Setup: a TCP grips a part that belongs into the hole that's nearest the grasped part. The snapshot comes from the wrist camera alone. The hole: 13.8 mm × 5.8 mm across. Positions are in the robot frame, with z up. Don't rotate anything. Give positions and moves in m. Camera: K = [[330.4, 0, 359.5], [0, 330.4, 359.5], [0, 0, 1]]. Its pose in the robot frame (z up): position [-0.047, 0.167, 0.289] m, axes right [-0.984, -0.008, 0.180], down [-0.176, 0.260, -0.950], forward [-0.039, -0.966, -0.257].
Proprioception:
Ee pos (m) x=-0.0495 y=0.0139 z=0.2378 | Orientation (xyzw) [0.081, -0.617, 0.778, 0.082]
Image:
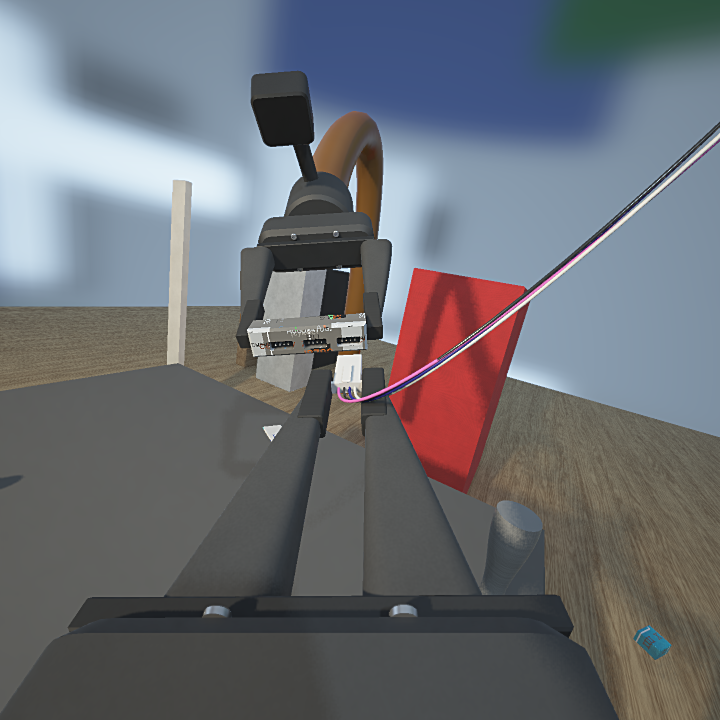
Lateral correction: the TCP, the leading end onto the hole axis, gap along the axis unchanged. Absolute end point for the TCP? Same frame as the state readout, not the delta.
x=-0.0485 y=0.0143 z=0.2390

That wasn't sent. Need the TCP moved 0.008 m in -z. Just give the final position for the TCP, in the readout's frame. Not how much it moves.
x=-0.0495 y=0.0139 z=0.2298

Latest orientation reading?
[0.081, -0.617, 0.778, 0.082]
